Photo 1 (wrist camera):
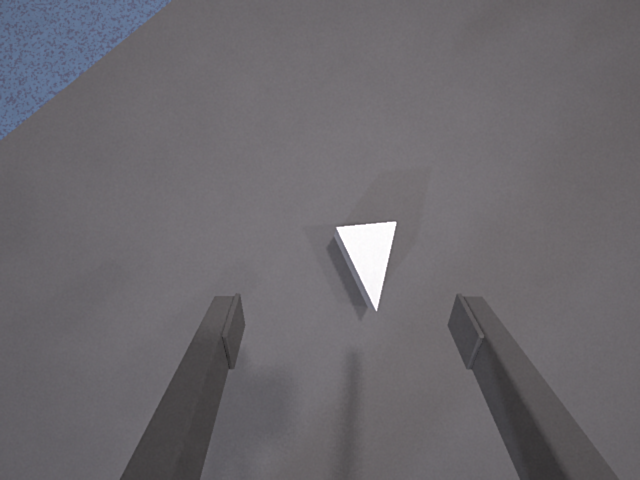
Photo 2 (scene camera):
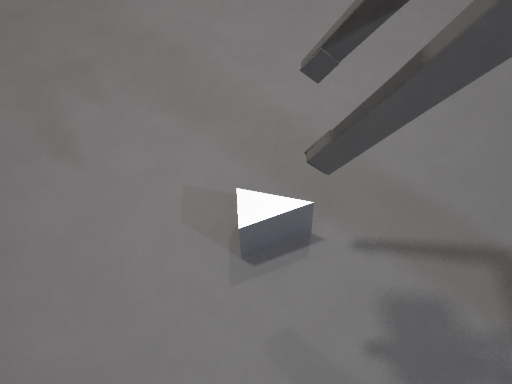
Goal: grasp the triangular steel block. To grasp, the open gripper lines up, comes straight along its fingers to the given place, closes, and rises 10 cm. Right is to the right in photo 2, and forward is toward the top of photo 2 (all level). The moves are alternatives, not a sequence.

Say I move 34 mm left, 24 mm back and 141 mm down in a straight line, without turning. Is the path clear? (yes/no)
no

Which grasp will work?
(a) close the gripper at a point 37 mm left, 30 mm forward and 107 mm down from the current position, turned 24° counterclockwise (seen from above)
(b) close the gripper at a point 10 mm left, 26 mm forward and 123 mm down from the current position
(b)

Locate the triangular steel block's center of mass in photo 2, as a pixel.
(263, 221)

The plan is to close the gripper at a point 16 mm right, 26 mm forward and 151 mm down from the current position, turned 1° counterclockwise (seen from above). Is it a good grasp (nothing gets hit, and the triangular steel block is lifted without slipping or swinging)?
No.

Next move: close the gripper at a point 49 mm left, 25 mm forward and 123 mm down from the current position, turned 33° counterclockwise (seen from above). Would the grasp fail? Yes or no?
No

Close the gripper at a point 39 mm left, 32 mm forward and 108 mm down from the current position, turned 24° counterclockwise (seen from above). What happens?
It slips out of the fingers as they lift.

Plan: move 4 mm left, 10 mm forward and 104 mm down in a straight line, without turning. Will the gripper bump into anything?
No

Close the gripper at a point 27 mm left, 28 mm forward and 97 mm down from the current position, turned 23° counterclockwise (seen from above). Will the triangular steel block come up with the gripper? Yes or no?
No

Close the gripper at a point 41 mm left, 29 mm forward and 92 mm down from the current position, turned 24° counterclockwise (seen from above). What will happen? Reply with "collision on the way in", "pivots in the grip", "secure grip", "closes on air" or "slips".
closes on air

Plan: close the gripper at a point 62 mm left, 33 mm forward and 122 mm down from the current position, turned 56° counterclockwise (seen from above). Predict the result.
A finger hits the triangular steel block on the way in.

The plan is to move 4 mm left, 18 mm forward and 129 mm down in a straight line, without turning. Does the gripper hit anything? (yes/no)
no
